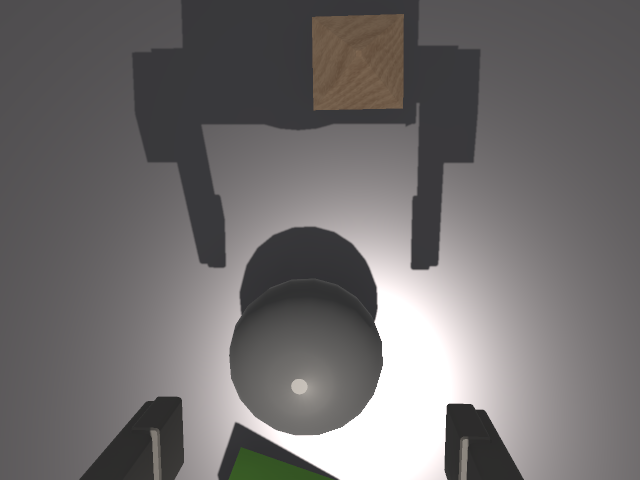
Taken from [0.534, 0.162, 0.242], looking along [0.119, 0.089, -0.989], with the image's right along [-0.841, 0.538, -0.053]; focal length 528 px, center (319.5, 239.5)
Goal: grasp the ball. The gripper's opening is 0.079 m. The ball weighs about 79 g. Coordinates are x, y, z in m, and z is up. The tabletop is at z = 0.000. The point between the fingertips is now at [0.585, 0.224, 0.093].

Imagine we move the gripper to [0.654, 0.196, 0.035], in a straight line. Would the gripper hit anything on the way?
Yes.
